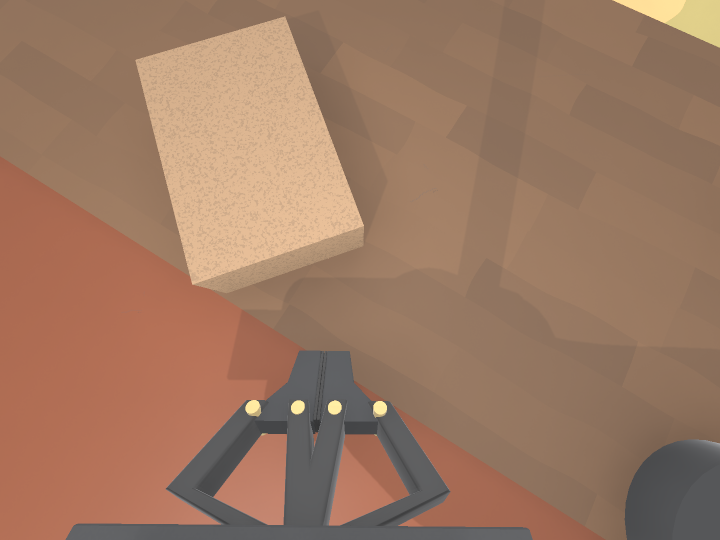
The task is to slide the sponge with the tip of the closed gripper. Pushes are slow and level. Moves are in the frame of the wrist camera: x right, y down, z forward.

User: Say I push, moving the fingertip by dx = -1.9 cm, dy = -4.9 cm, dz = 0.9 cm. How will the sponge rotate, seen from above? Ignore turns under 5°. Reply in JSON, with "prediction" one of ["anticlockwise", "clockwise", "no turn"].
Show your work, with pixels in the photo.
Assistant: The push goes from (325, 358) to (285, 242).
In the photo, it goes mostly up.
The center of mass is at (255, 157).
The push's line passes through the center of mass.
Pushing up, through the center of mass, slides it with almost no turn.
Answer: {"prediction": "no turn"}

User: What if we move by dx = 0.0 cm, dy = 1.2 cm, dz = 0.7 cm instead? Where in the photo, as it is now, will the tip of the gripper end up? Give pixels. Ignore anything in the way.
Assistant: (327, 380)

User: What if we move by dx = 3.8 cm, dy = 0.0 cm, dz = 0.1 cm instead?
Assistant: (417, 357)

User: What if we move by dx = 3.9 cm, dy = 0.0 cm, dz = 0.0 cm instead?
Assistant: (420, 358)

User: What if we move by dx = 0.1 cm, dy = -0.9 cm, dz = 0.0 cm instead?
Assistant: (327, 337)

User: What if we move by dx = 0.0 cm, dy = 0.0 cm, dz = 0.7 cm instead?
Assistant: (327, 353)

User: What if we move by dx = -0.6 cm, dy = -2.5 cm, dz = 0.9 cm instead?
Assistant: (314, 295)

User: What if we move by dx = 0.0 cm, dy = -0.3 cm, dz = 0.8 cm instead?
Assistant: (327, 346)
